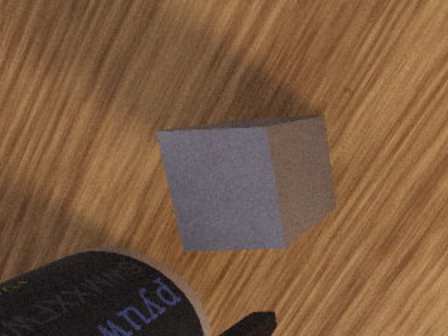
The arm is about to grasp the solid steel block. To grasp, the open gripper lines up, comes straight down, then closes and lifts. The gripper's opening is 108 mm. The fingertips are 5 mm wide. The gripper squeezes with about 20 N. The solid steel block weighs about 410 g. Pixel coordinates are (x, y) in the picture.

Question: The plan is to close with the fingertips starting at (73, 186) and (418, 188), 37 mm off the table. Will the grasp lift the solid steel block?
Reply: Yes
